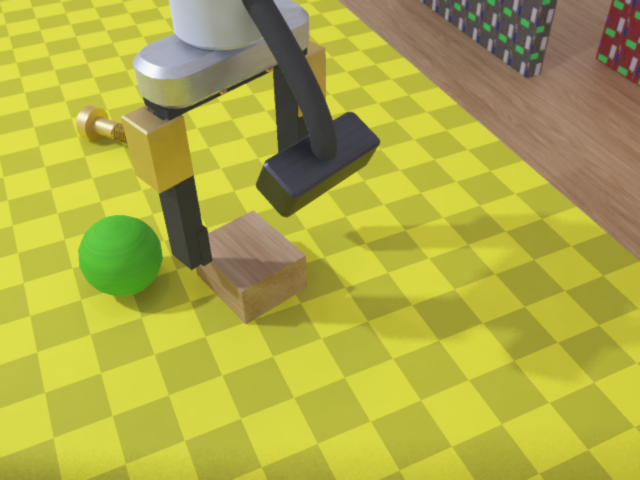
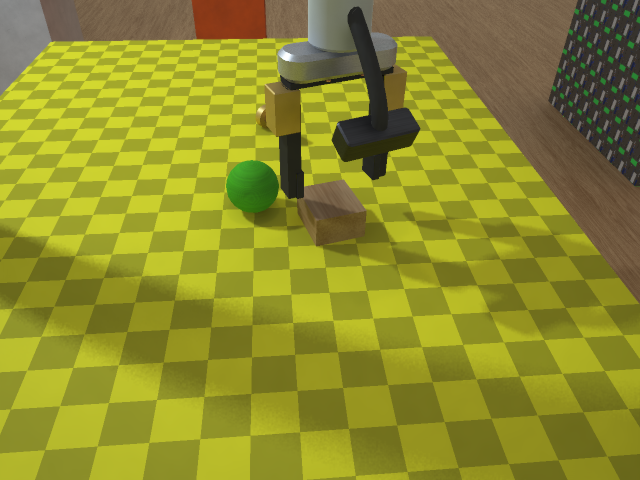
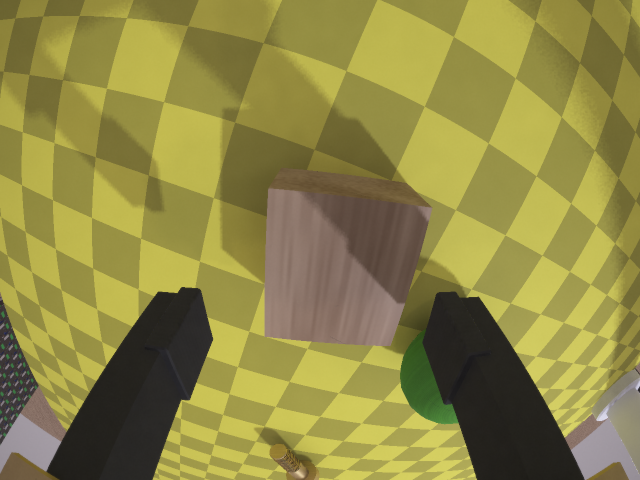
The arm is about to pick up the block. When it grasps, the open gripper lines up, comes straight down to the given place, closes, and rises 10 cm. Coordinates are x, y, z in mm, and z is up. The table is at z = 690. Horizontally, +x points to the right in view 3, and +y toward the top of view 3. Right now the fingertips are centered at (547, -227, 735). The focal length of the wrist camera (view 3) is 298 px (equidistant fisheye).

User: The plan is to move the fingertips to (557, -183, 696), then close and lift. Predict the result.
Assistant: It's held firmly, and lifts cleanly.

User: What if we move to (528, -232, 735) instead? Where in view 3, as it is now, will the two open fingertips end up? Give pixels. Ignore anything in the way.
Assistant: (166, 321) and (375, 332)

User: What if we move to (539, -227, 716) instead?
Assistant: (204, 284) and (396, 289)
